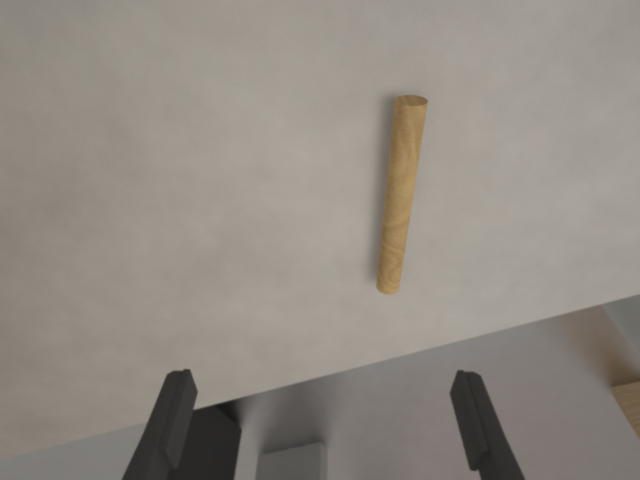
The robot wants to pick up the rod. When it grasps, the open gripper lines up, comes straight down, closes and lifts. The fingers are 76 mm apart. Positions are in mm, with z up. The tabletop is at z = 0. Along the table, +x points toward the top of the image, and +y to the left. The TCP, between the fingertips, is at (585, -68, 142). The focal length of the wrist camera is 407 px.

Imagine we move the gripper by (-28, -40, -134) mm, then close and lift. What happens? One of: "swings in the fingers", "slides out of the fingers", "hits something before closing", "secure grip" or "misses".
secure grip

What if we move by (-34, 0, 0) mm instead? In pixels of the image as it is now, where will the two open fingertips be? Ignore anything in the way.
(213, 436) and (432, 437)

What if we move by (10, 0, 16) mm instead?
(171, 413) and (476, 414)

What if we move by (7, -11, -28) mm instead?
(243, 294) and (467, 294)

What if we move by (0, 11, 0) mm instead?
(158, 379) and (416, 380)
